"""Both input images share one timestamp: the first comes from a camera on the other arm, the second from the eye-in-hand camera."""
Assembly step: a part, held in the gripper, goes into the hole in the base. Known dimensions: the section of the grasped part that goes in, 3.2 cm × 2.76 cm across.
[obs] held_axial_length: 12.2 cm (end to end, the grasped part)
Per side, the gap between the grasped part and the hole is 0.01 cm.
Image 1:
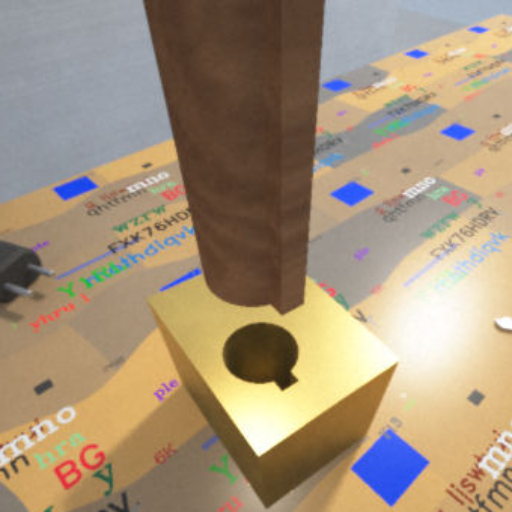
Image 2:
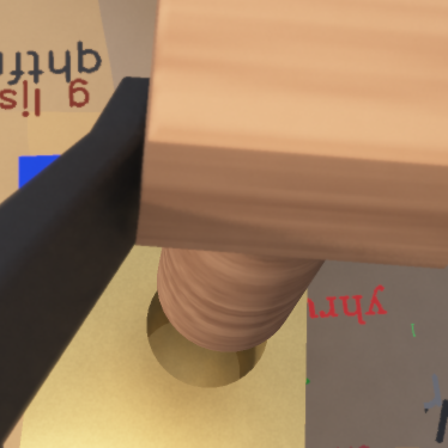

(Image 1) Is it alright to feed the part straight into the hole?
Yes. It's lined up and straight, so push it straight in.
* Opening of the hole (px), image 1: (260, 351)
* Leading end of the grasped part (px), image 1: (254, 271)
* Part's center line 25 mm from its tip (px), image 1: (247, 184)
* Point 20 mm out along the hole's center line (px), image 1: (257, 313)
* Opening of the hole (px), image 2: (207, 324)
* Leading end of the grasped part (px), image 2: (226, 280)
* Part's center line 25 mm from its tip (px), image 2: (241, 244)
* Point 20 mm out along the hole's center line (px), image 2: (217, 302)
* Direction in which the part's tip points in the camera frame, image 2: [-0.11, 0.46, 0.88]
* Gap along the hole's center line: 38 mm
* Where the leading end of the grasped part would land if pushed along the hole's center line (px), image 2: (208, 324)
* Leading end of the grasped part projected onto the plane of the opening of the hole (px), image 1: (260, 351)
